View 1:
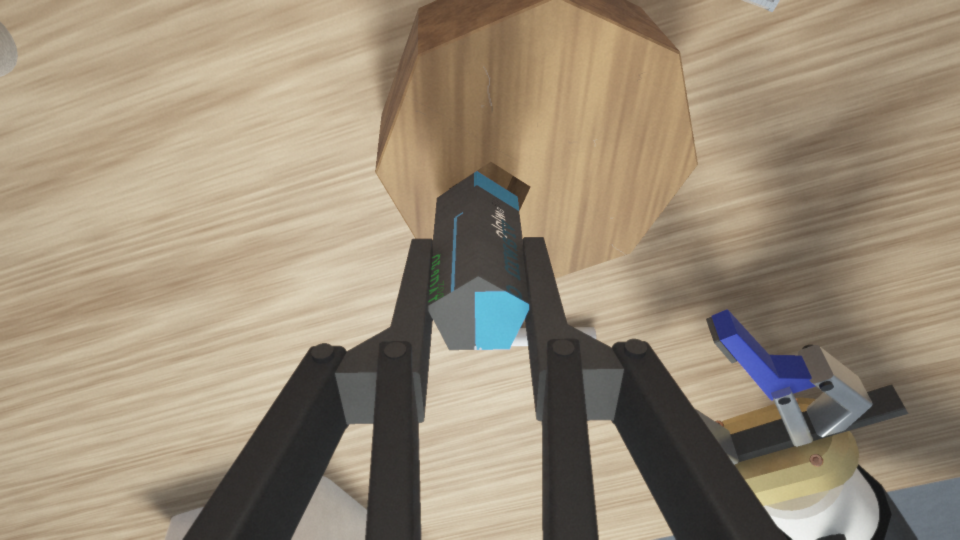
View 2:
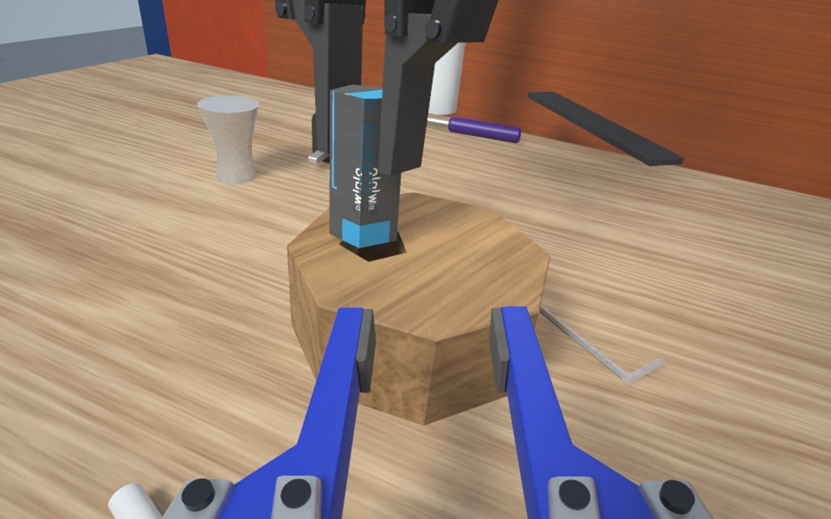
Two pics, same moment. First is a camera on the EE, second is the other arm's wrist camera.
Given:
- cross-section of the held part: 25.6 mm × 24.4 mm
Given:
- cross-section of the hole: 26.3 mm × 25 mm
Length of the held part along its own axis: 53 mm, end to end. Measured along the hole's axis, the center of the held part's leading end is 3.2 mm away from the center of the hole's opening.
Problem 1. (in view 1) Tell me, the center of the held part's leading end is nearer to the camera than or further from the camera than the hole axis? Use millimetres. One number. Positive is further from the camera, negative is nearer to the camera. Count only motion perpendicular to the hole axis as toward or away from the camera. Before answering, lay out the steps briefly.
View 1: tip at (477, 208), hole at (489, 198)
View 2: tip at (364, 232), hole at (374, 242)
Let g be the gap along the axis, d the offset away from view 1's camera, and s the offset to the right in view 1
s ≈ -4.4 mm
In view 1 it looks 2.4 mm out along the axis: 0.57 g + 0.82 d + 0.02 s = 2.4
In view 2 it looks 3.7 mm out along the axis: 0.85 g - 0.42 d - 0.3 s = 3.7
Solving: g = 3.2 mm, d = 0.8 mm
So: 0.8
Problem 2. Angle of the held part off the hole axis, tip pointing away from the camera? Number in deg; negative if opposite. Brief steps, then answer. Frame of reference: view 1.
Tip at (477, 208)
50 mm back along its center line: (478, 311)
If it were straight, that would be at (491, 321)
The difference has a component of 10.2 px nearer to the camera
At about 2.73 px/mm, that's 10.2 / 2.73 = 3.7 mm
Its rear end leans asin(3.7 / 50) = 4° that way, so its tip points further from the camera
So: 4
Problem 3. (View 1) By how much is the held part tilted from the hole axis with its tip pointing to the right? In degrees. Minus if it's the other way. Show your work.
Tip at (477, 208)
50 mm back along its center line: (478, 311)
If it were straight, that would be at (491, 321)
The difference has a component of 10.9 px to the left
At about 3.92 px/mm, that's 10.9 / 3.92 = 2.8 mm
Its rear end leans asin(2.8 / 50) = 3° that way, so its tip points to the right
So: 3
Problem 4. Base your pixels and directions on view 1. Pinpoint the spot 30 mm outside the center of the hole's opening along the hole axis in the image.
(498, 258)
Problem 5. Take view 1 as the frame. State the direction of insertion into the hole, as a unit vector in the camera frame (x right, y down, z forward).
[-0.08, -0.66, 0.75]
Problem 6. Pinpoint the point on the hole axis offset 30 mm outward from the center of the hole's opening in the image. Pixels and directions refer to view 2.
(378, 170)
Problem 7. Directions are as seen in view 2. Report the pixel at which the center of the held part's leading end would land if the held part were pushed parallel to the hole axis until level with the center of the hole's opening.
(364, 239)
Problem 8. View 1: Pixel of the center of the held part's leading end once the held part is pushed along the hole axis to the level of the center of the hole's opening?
(476, 202)
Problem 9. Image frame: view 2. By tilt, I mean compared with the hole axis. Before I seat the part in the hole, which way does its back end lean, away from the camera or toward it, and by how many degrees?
Away from the camera, by 5 degrees.
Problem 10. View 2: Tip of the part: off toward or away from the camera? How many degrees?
Toward, 5°
